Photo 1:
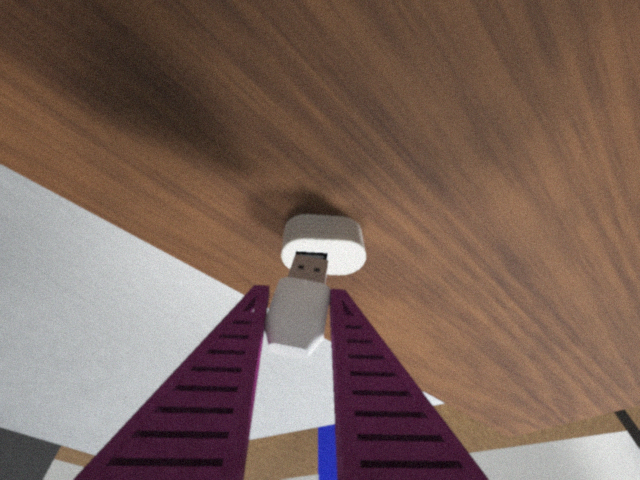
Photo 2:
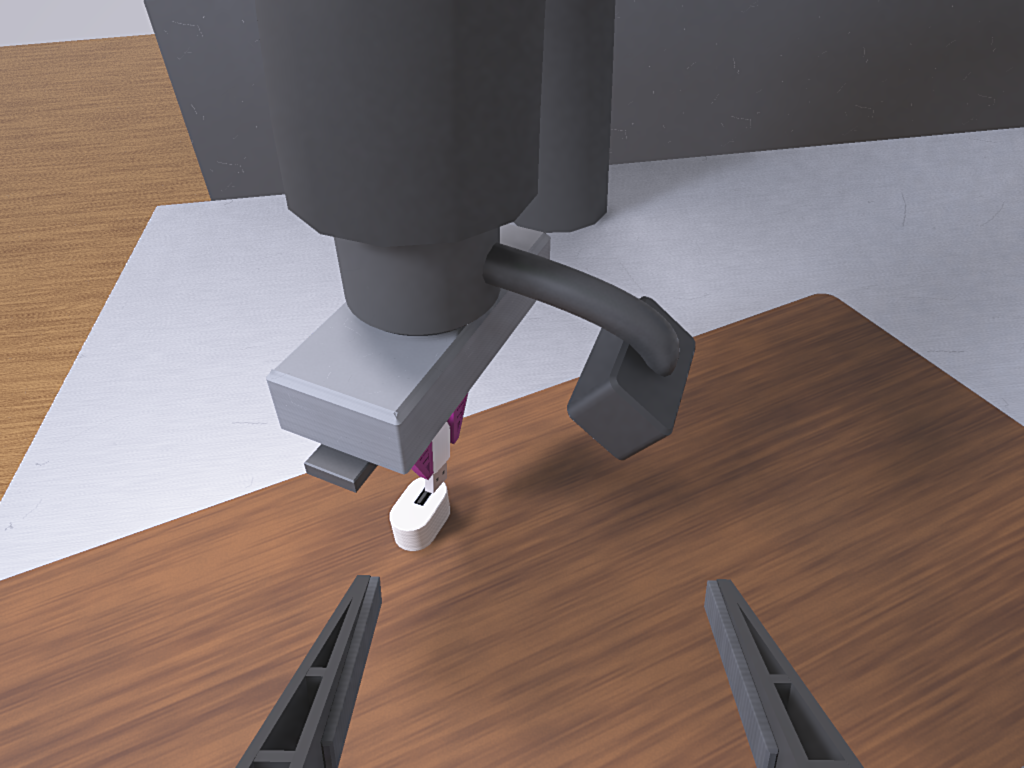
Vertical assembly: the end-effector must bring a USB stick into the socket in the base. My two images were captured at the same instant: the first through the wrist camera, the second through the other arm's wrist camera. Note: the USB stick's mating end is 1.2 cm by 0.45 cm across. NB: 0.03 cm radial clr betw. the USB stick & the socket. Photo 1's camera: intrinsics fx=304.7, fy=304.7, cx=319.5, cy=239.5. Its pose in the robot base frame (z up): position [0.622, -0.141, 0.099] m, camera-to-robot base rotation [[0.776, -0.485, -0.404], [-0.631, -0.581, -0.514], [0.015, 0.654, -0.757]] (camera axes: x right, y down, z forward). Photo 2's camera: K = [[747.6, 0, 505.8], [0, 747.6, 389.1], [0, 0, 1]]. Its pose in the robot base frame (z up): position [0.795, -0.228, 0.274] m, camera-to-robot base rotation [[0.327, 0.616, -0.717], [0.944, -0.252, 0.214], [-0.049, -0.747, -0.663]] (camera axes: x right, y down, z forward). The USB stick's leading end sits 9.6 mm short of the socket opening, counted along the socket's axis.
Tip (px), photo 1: (311, 261)
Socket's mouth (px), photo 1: (311, 256)
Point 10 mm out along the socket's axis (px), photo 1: (311, 275)
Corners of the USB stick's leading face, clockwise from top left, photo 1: (294, 253), (329, 259), (327, 269), (294, 263)
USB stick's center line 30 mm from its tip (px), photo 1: (291, 337)
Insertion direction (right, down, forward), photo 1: [-0.01, -0.65, 0.76]
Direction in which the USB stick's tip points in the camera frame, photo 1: [0.15, -0.63, 0.76]
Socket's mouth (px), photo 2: (425, 494)
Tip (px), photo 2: (436, 484)
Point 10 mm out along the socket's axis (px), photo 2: (422, 480)
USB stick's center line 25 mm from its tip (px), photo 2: (435, 439)
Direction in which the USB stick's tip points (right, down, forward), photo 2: [-0.03, 0.84, 0.55]
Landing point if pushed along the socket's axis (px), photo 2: (438, 498)
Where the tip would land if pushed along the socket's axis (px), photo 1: (311, 243)
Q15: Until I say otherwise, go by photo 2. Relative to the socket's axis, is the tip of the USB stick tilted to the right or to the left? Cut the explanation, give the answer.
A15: Left
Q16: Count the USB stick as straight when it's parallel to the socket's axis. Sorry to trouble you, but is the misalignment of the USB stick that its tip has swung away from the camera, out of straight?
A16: No
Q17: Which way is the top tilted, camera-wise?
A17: Away from the camera.
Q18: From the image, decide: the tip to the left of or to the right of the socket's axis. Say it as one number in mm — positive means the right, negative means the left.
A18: 5.6
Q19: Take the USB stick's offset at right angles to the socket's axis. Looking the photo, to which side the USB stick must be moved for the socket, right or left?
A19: Left
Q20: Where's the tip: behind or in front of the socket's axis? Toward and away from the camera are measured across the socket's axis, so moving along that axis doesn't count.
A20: In front
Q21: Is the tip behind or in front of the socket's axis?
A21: In front
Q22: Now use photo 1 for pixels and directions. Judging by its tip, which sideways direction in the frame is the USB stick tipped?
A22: Right
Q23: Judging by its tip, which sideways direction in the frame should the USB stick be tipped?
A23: Left
